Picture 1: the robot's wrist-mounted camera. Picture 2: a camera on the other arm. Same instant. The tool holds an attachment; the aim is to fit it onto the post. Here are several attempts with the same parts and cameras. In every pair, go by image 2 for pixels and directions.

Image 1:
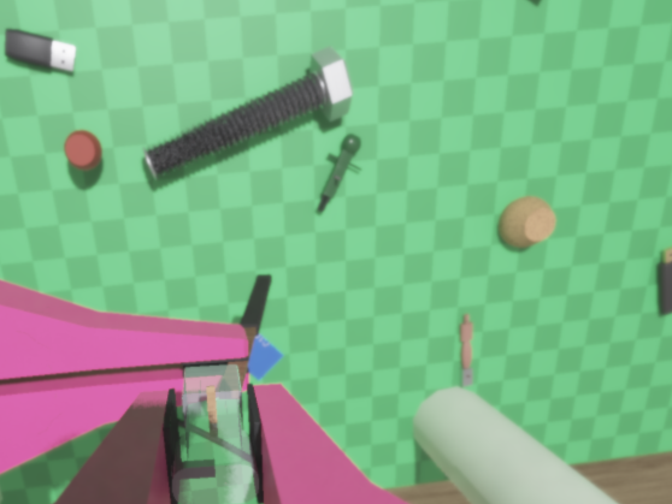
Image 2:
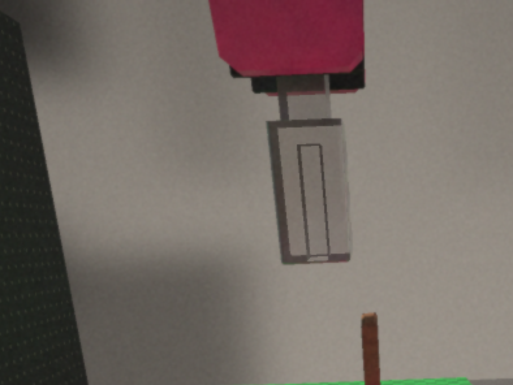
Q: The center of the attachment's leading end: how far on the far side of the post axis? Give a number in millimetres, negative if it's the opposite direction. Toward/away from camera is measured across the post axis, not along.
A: -2

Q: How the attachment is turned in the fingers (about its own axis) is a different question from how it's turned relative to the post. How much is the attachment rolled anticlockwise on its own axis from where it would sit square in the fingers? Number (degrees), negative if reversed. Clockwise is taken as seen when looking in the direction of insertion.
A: 0

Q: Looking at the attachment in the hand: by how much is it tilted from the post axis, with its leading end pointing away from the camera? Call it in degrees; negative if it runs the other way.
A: -9

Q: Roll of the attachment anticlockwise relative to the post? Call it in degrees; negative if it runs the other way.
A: 0

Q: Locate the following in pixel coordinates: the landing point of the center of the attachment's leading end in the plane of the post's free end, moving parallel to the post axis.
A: (325, 324)

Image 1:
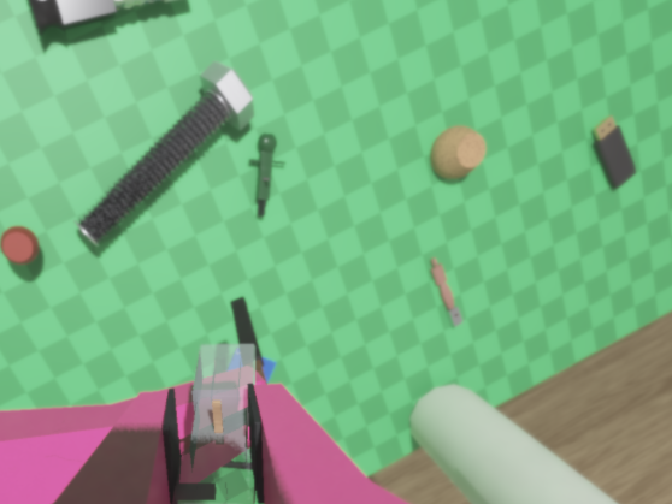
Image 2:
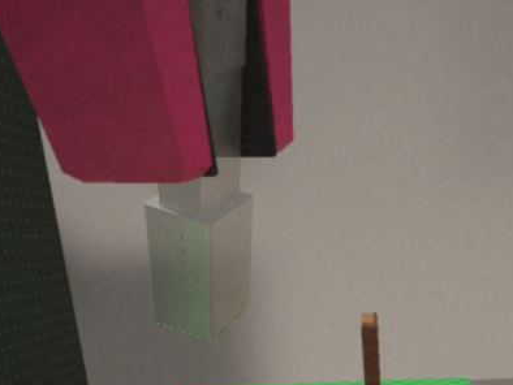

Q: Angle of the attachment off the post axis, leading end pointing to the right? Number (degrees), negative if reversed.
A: -10

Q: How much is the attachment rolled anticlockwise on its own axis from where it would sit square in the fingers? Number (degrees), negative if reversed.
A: 1

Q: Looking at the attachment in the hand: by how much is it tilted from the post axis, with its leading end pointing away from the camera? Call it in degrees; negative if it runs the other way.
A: 12

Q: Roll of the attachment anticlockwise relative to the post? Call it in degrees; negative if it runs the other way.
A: -19

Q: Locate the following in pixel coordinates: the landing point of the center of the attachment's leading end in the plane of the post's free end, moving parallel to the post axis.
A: (206, 328)

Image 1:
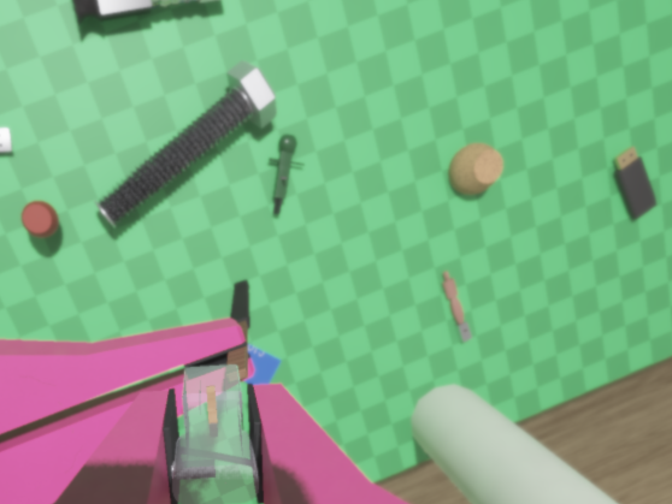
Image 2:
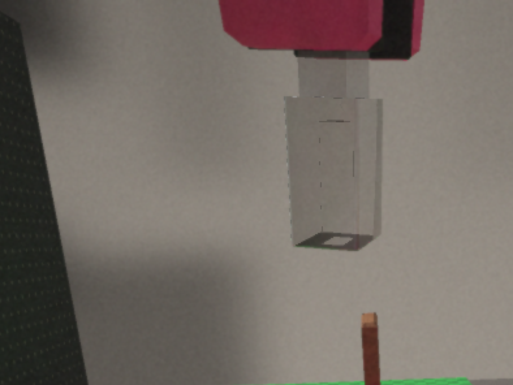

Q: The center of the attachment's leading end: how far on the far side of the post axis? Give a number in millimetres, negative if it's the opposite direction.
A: -5

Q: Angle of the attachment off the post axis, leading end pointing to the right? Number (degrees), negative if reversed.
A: -3

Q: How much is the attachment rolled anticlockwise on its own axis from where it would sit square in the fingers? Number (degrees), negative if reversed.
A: 0

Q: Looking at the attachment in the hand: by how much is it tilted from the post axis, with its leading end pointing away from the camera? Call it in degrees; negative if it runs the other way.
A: -3

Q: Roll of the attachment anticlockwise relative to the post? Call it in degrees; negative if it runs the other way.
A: -15

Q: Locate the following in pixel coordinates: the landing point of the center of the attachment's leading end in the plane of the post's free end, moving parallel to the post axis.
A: (344, 329)

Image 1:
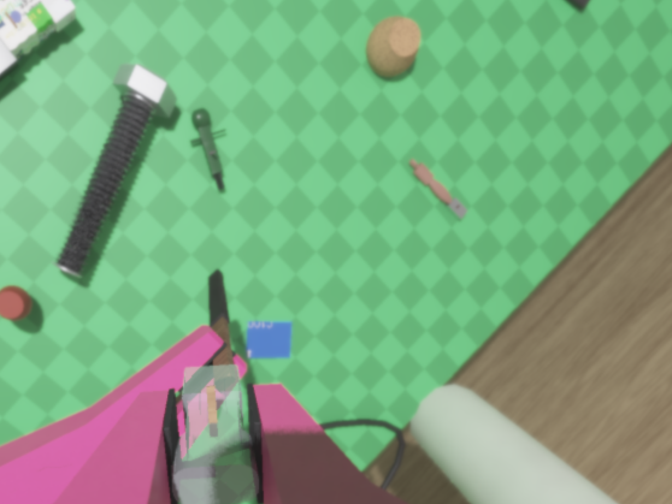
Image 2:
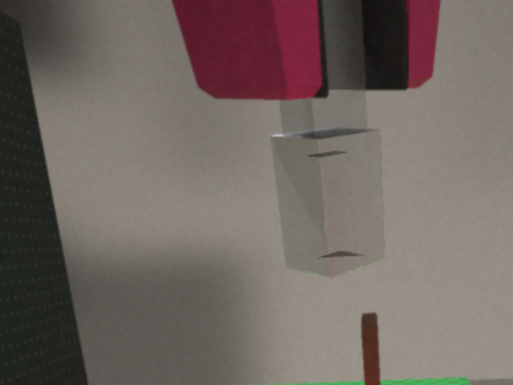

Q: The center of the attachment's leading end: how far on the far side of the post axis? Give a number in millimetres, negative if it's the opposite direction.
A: 0

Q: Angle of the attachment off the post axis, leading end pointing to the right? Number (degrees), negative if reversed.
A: 0

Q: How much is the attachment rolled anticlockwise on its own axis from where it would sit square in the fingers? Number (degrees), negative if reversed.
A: 0

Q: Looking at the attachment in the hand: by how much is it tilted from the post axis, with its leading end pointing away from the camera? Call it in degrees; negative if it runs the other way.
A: 0

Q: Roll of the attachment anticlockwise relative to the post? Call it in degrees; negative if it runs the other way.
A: -41

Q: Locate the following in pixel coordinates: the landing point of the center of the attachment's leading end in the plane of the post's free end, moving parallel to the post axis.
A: (340, 319)
